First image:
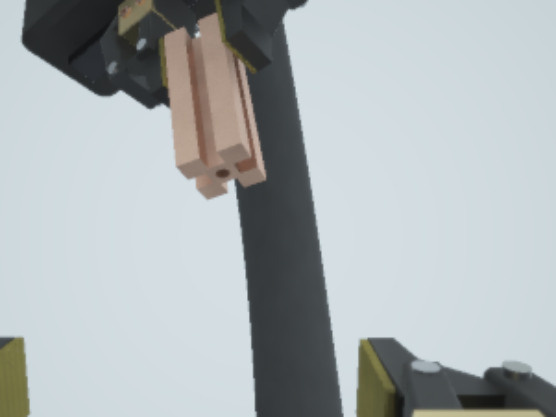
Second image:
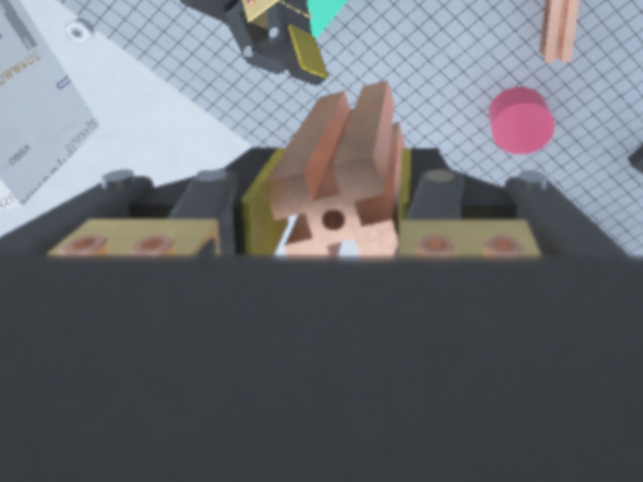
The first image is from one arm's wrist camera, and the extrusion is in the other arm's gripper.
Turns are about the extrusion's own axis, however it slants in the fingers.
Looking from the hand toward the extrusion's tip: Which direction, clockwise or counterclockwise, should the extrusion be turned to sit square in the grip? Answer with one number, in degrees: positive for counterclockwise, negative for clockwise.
-15

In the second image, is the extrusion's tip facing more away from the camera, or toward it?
away
